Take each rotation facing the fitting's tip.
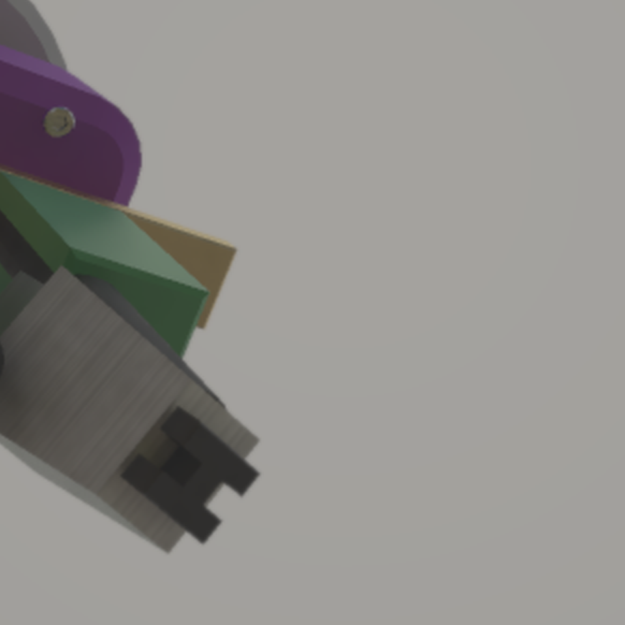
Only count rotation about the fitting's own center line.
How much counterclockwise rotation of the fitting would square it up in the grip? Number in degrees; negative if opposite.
22
